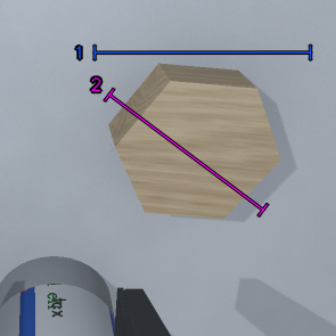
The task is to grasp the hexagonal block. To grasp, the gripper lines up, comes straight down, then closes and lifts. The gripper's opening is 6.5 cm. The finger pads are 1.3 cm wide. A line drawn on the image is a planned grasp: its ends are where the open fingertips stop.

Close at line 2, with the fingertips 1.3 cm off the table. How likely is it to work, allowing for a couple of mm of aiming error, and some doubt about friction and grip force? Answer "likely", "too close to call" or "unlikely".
likely
